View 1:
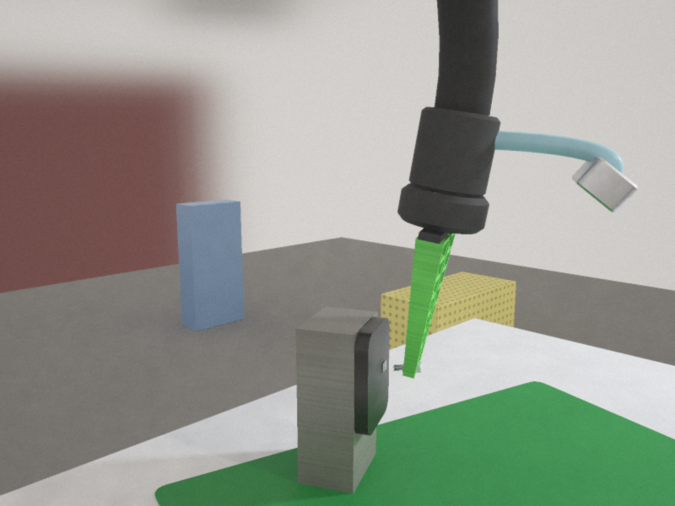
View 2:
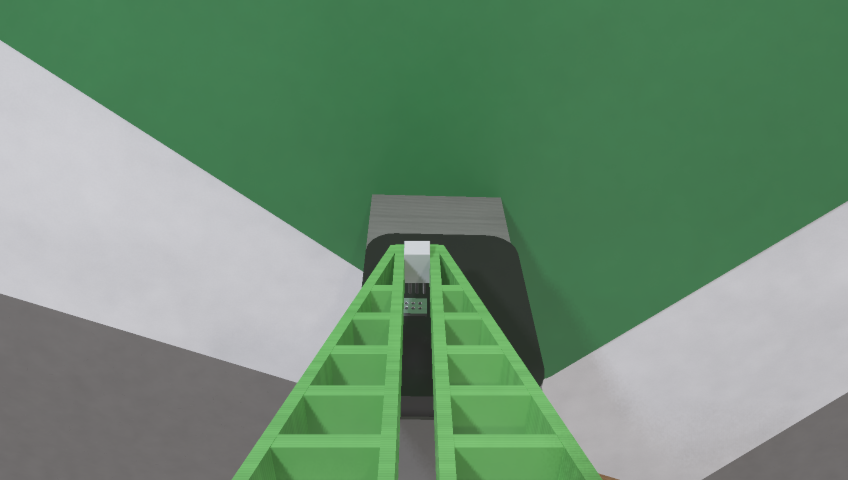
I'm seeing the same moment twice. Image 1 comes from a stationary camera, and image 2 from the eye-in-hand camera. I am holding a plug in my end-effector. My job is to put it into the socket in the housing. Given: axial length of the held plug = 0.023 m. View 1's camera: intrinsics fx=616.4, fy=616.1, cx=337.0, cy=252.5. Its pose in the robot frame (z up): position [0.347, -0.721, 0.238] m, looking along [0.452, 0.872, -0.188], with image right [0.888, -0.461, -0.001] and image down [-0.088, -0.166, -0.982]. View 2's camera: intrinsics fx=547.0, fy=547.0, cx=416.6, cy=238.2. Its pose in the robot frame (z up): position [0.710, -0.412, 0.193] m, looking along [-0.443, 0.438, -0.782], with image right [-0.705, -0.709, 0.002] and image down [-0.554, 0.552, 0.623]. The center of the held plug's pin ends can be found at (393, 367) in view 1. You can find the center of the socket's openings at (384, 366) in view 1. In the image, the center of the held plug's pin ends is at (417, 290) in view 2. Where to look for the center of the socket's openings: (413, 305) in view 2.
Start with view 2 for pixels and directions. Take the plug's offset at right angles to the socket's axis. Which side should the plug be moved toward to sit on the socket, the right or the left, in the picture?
left
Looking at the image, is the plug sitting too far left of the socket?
No
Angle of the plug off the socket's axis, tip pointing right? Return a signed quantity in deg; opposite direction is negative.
2
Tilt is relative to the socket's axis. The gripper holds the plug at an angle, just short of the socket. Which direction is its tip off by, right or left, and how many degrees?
Right, 2 degrees
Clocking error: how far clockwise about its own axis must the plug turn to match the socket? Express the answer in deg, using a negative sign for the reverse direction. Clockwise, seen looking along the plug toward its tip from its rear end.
0
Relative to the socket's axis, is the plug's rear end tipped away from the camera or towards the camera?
towards
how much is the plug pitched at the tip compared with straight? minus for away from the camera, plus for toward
-8°
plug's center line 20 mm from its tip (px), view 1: (417, 367)
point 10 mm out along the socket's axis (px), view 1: (396, 367)
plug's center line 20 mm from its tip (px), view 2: (417, 253)
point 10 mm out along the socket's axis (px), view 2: (413, 286)
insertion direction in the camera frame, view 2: [-0.03, 0.78, 0.62]
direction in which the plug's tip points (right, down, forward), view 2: [0.00, 0.69, 0.72]
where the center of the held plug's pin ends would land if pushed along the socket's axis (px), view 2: (416, 305)
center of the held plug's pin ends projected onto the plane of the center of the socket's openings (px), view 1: (384, 366)
